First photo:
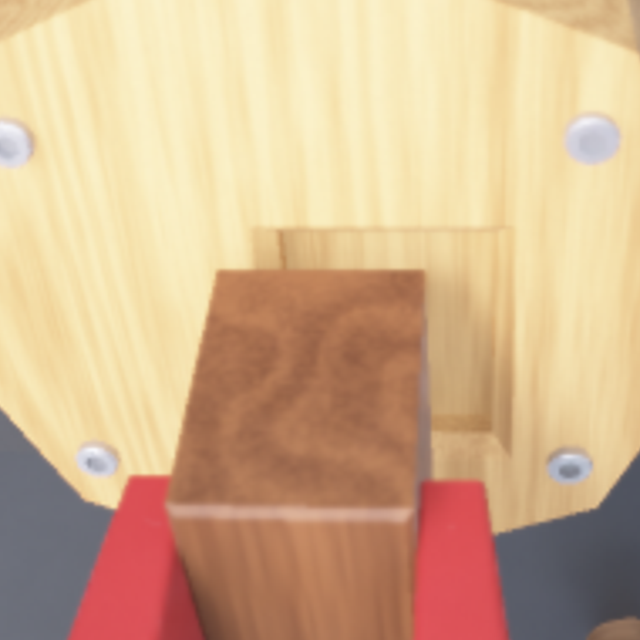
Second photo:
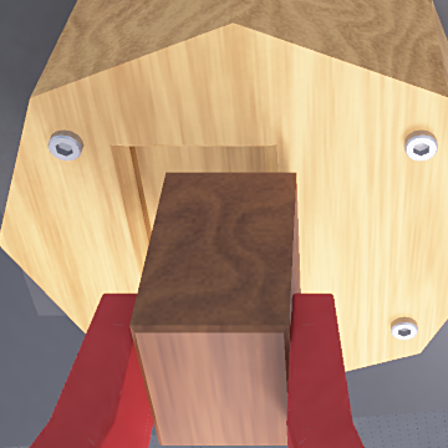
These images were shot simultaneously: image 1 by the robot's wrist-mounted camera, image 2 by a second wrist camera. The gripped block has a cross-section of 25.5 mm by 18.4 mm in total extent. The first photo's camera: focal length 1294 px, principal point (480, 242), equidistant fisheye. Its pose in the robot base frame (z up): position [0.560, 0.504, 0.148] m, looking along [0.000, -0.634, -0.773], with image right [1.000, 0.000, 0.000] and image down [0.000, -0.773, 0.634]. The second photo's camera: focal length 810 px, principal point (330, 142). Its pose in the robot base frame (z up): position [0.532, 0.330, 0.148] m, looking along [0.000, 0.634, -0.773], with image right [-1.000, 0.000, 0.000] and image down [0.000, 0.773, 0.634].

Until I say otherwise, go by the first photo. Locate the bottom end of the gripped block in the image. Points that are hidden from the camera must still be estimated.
(331, 368)

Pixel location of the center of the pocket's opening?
(390, 353)

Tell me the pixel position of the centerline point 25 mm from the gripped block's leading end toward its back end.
(307, 584)

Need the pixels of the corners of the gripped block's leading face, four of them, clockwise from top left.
(225, 270), (418, 270), (426, 453), (257, 451)

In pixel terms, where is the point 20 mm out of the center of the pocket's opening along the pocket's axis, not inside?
(378, 517)

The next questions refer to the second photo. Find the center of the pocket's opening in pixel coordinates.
(204, 221)

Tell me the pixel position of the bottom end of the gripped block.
(238, 233)

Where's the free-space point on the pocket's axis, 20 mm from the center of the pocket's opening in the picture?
(186, 327)

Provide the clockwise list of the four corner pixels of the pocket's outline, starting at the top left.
(126, 155), (263, 155), (272, 279), (152, 279)

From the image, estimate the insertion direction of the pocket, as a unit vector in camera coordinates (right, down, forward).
[0.00, -0.63, 0.77]

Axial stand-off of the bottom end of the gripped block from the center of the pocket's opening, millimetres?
2.2 mm

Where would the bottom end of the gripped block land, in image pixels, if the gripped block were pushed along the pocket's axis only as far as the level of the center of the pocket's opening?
(239, 222)

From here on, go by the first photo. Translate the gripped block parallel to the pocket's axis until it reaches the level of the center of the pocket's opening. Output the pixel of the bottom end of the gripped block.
(333, 351)

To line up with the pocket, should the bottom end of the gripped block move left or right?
right

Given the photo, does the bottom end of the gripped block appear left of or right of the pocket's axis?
left
